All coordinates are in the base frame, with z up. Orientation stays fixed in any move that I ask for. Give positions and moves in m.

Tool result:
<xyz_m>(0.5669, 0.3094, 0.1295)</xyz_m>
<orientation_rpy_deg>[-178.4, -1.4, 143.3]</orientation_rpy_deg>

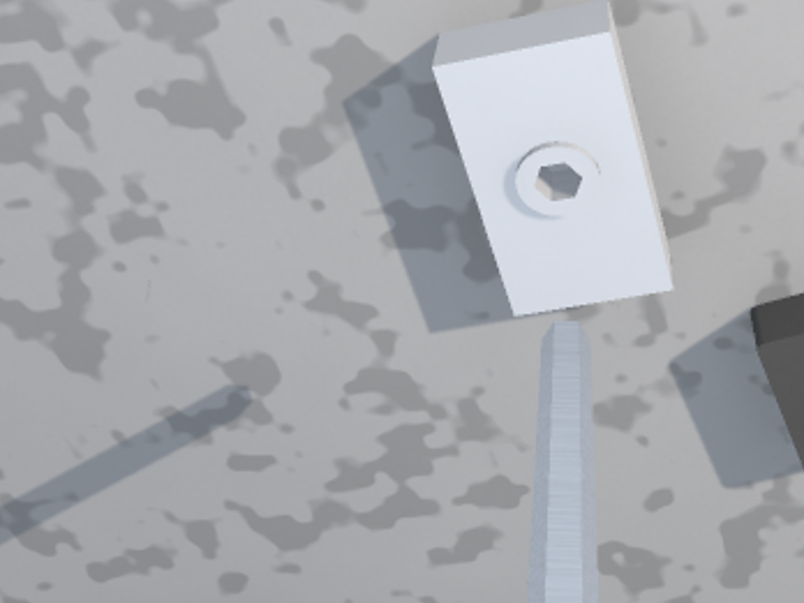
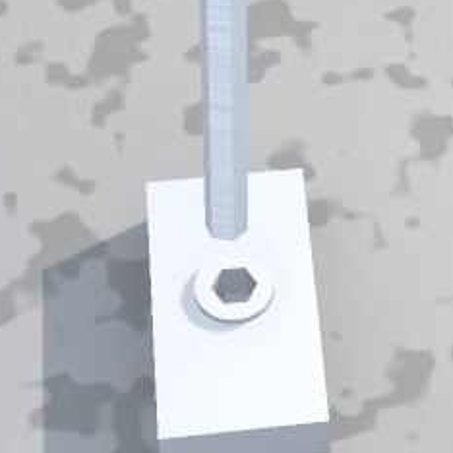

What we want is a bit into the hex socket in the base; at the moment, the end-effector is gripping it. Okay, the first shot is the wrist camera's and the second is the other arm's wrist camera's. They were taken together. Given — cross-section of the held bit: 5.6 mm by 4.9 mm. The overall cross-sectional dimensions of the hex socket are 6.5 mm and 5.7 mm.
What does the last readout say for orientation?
[-178.4, -1.4, 143.3]

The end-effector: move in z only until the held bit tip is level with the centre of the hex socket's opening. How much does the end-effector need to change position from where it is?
(0.0000, 0.0000, -0.0228)

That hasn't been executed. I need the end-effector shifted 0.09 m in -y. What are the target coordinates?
(0.5669, 0.2194, 0.1295)
